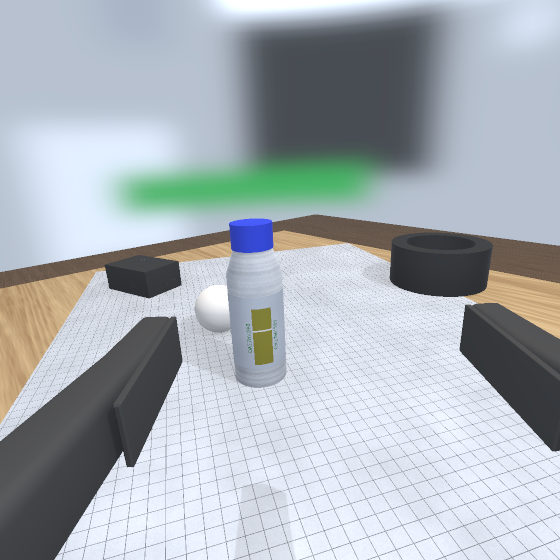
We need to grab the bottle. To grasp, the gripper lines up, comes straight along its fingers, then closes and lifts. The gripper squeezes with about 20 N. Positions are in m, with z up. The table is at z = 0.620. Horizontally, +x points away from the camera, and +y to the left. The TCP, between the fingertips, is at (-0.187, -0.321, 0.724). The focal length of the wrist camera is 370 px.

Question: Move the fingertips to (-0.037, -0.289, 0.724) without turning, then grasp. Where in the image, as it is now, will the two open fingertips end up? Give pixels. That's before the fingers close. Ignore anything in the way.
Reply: (189, 236) and (310, 231)

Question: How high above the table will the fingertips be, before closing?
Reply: 0.104 m

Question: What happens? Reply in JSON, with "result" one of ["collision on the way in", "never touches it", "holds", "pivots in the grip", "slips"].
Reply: {"result": "holds"}
